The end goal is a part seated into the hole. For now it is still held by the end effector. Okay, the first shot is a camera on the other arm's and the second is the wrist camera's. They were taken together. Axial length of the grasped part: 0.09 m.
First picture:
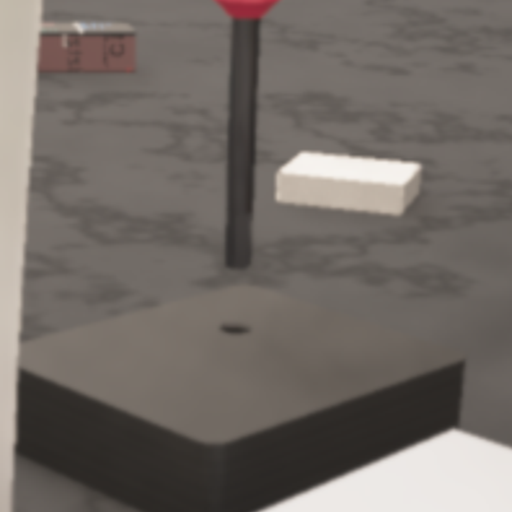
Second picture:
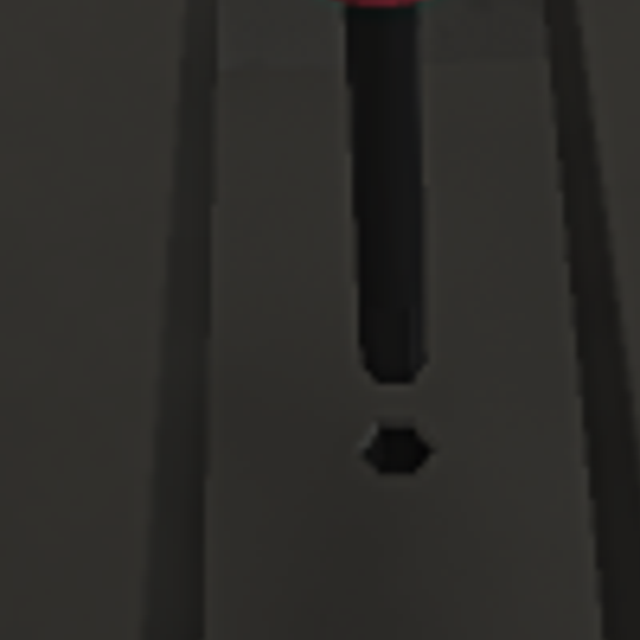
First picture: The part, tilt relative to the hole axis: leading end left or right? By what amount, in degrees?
0 degrees

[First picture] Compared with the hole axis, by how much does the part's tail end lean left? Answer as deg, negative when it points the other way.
0

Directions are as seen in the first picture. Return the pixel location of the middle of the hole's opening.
(235, 328)

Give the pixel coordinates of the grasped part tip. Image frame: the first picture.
(237, 266)

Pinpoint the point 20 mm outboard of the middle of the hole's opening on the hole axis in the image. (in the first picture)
(239, 219)

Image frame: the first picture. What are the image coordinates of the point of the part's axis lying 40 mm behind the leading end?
(245, 32)

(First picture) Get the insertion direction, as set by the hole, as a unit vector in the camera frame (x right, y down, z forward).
[-0.03, 0.89, 0.46]

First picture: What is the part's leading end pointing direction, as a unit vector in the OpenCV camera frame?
[-0.03, 0.89, 0.46]

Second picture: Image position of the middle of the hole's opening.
(397, 447)

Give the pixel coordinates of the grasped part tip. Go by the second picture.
(394, 364)

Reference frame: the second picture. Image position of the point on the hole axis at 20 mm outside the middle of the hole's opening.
(391, 297)

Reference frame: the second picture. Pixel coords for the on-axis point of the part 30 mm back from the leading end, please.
(385, 105)

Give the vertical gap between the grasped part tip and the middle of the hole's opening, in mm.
12 mm

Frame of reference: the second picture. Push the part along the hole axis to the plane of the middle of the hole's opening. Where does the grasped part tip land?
(397, 447)

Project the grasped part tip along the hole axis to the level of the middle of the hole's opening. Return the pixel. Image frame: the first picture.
(235, 328)

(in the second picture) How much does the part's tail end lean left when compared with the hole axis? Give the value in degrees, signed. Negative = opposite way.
0
